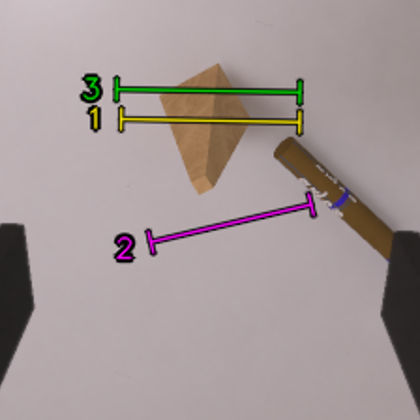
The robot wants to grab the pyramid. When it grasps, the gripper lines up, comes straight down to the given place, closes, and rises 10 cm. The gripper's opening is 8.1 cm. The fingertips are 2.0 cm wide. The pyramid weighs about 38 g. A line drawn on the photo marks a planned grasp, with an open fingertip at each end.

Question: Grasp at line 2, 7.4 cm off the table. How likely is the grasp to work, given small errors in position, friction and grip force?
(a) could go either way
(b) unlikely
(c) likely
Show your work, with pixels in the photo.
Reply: Open fingertips: (150, 242) and (311, 204)
Way in: clear.
Between the pads: nothing. They close 1.6 cm to the side of it.
Answer: b
